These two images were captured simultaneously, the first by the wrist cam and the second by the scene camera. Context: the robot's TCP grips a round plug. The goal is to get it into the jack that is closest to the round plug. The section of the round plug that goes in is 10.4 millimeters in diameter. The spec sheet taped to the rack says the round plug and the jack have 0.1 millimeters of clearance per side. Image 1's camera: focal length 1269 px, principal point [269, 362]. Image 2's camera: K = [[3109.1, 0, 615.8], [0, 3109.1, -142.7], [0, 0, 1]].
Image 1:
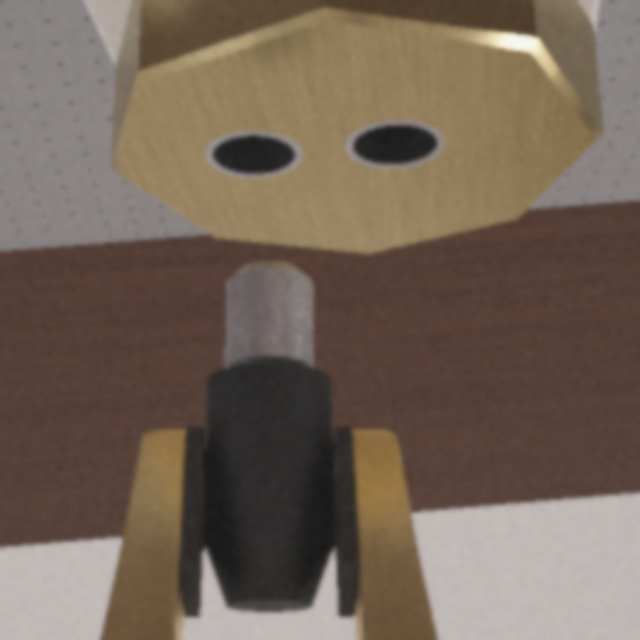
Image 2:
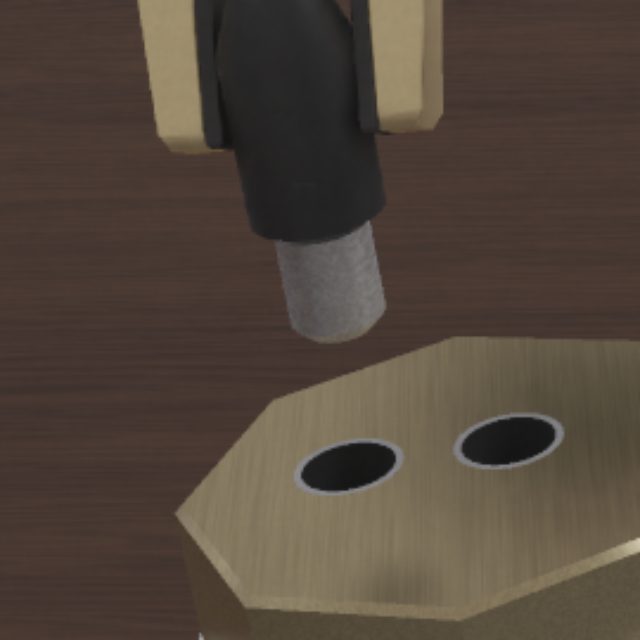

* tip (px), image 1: [269, 272]
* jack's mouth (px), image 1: [254, 155]
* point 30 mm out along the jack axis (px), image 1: [253, 380]
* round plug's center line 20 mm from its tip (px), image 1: [269, 431]
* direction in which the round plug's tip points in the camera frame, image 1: [0.00, -0.95, 0.32]
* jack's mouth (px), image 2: [348, 466]
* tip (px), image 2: [341, 327]
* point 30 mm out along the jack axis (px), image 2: [299, 220]
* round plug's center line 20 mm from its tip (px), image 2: [307, 159]
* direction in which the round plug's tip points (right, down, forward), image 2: [0.15, 0.94, 0.30]
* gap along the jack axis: 16.5 mm
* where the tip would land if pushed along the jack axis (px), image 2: [367, 461]
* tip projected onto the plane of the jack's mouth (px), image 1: [269, 151]

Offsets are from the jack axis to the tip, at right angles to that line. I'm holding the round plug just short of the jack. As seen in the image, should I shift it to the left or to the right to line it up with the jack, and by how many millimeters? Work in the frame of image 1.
To the left, 1.9 mm

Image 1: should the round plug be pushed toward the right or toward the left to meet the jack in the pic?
toward the left

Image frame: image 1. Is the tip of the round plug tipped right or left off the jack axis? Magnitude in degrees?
0.0°

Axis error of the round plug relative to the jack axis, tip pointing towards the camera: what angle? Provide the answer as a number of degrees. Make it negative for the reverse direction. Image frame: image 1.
0.0

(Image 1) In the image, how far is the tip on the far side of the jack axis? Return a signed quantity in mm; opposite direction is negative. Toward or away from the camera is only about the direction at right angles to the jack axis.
-1.0

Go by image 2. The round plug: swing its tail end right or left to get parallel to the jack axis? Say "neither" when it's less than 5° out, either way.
neither
